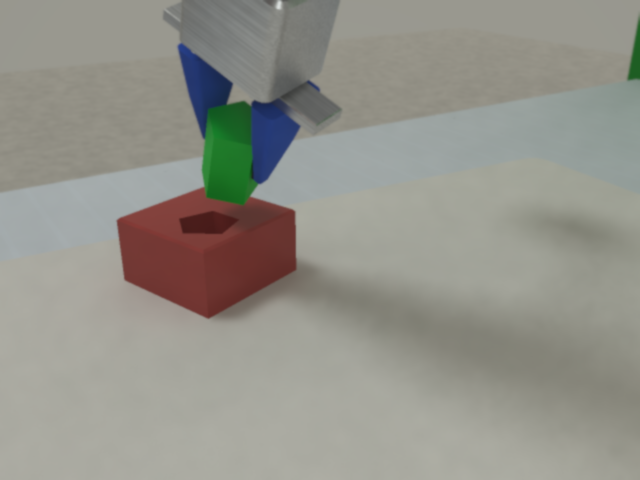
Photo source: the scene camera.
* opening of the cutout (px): (207, 222)
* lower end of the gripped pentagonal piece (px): (229, 182)
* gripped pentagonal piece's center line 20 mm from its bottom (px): (233, 155)
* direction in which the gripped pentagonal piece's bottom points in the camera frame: [-0.21, 0.60, 0.77]
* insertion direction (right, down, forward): [0.00, 0.91, 0.42]
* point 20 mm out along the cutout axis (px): (204, 185)

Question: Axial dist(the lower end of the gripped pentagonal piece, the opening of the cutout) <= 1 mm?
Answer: no
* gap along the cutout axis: 17.1 mm
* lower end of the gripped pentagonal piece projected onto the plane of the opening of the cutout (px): (231, 214)

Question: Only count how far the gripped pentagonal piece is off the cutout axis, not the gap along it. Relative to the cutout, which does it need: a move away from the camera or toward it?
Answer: toward

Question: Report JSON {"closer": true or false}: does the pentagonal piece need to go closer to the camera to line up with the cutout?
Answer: {"closer": true}

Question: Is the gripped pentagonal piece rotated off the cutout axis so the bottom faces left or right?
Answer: left

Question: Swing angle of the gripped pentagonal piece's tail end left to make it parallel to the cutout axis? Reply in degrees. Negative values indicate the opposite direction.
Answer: +8

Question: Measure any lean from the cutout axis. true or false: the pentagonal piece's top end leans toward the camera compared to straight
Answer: true

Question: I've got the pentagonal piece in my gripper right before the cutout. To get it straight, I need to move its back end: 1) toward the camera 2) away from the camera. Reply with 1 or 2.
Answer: 2
